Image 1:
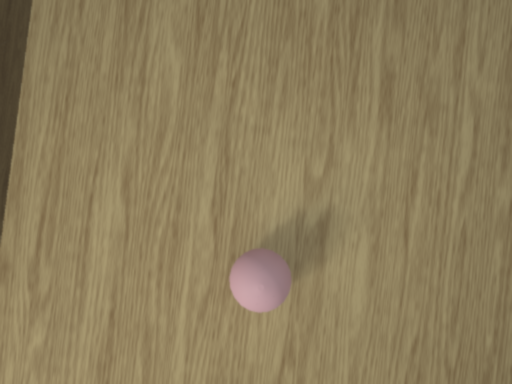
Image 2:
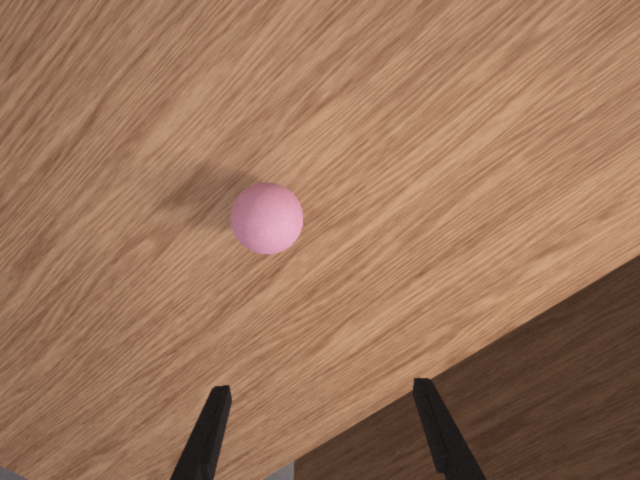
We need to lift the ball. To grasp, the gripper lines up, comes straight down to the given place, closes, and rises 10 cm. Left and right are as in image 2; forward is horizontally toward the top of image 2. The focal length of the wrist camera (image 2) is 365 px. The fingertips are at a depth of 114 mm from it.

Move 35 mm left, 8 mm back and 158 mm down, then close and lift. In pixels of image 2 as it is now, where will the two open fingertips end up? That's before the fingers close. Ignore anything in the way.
(227, 222) and (307, 219)

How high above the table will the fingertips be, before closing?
30 mm

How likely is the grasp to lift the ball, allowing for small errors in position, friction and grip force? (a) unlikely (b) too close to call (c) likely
c

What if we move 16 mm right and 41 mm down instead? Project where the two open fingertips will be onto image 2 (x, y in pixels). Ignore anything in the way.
(288, 312) and (425, 307)

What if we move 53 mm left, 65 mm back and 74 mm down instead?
(175, 373) and (275, 369)

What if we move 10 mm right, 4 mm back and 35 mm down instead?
(273, 328) and (413, 323)

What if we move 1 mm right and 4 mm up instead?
(231, 403) and (418, 395)

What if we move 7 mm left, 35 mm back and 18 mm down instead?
(232, 419) and (375, 414)

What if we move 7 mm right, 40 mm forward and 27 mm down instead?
(255, 240) and (425, 234)

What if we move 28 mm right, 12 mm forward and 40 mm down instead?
(318, 290) and (460, 284)

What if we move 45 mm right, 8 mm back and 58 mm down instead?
(353, 304) and (474, 299)
